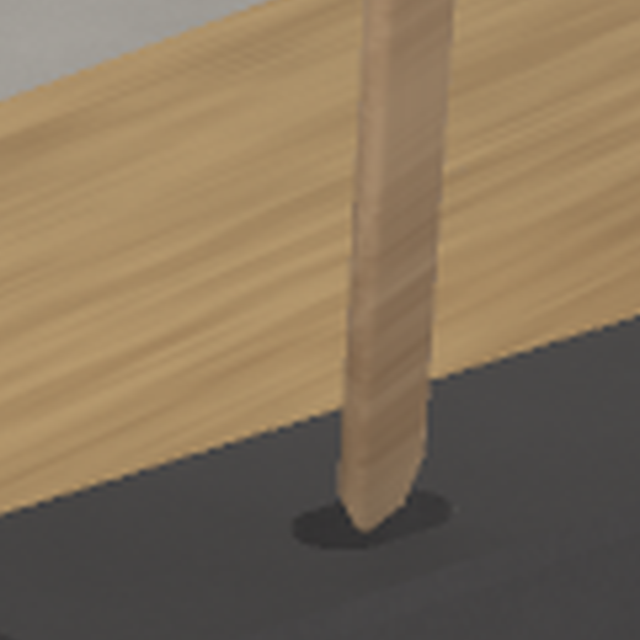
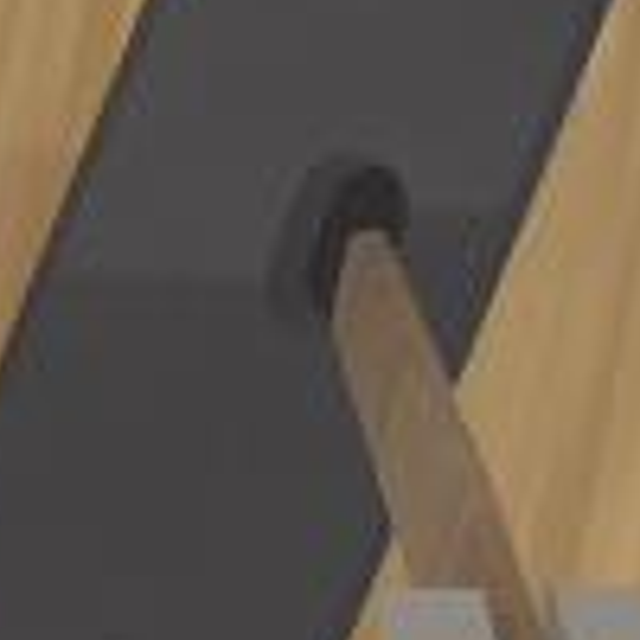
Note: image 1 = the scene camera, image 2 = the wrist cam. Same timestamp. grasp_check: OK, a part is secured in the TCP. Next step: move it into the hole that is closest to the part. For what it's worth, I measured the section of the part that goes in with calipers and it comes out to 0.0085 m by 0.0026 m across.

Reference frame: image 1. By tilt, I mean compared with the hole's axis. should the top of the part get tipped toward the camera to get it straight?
no
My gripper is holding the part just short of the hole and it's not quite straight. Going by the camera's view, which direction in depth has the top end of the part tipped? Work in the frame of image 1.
Toward the camera
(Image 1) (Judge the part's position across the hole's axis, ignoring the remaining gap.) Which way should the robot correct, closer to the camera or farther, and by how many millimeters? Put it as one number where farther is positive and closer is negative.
+2.2 mm
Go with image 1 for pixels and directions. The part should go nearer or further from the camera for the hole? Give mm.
Further, 2.2 mm.
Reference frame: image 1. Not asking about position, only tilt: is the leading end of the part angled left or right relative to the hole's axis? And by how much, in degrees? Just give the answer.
Left, 2°
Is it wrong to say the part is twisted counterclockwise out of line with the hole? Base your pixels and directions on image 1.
No
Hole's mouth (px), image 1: (372, 519)
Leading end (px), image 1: (379, 511)
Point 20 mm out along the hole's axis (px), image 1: (376, 269)
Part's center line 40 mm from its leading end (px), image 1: (404, 83)
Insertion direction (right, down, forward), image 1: [-0.02, 0.90, 0.44]
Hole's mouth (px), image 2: (335, 245)
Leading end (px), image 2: (354, 270)
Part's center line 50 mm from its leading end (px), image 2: (458, 555)
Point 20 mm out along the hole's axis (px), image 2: (313, 246)
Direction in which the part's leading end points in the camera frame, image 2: [-0.05, -0.23, 0.97]
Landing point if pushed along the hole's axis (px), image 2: (355, 270)
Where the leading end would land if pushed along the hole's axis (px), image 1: (378, 530)
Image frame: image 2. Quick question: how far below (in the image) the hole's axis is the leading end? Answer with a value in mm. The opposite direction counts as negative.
1.7
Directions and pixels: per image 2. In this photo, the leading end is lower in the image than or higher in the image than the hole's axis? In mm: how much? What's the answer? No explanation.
Lower, 1.7 mm
